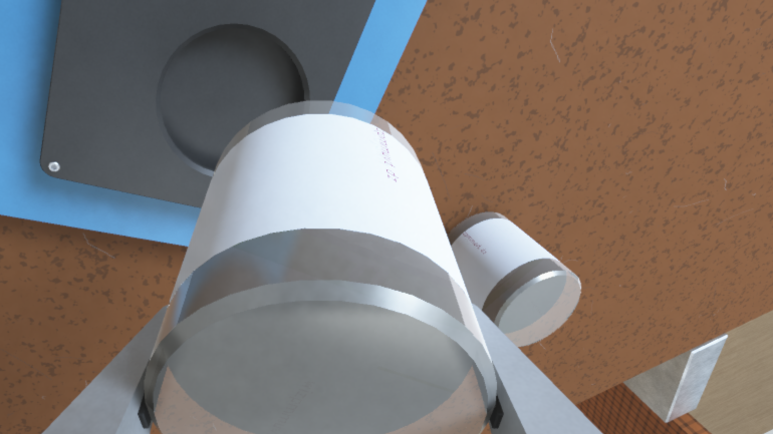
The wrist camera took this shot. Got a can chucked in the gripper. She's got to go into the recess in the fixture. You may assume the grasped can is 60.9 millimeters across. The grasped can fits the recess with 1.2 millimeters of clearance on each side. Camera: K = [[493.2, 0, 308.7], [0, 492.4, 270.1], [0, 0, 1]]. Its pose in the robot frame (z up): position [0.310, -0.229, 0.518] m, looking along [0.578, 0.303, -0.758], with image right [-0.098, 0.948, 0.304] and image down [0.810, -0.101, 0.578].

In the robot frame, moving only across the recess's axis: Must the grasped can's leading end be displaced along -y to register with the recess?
Yes
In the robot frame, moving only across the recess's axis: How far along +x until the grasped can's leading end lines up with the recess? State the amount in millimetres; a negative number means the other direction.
+3.5
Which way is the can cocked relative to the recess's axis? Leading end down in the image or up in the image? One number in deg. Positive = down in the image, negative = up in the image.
-1
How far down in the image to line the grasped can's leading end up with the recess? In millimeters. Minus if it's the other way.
+2.9
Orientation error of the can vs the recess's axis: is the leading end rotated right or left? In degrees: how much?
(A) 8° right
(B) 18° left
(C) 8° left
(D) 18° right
D
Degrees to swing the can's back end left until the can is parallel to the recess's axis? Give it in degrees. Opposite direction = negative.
-18
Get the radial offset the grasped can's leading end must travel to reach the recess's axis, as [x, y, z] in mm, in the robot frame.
[3.5, -5.7, 0.0]
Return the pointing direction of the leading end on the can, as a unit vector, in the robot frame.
[-0.06, 0.31, -0.95]
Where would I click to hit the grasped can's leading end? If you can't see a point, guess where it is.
[318, 202]
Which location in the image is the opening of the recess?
[236, 108]
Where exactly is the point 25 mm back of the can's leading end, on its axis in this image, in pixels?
[318, 253]
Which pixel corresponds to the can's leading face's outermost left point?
[220, 200]
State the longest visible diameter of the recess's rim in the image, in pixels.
146
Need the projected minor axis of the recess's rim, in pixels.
144
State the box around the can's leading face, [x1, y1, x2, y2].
[220, 105, 416, 277]
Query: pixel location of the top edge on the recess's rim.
[229, 29]
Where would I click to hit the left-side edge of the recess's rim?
[162, 116]
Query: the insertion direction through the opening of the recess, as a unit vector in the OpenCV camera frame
[-0.30, -0.58, 0.76]
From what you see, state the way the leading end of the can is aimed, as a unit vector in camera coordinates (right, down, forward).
[0.01, -0.63, 0.78]
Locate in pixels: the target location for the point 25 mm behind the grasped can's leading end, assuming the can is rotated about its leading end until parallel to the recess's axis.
[349, 249]
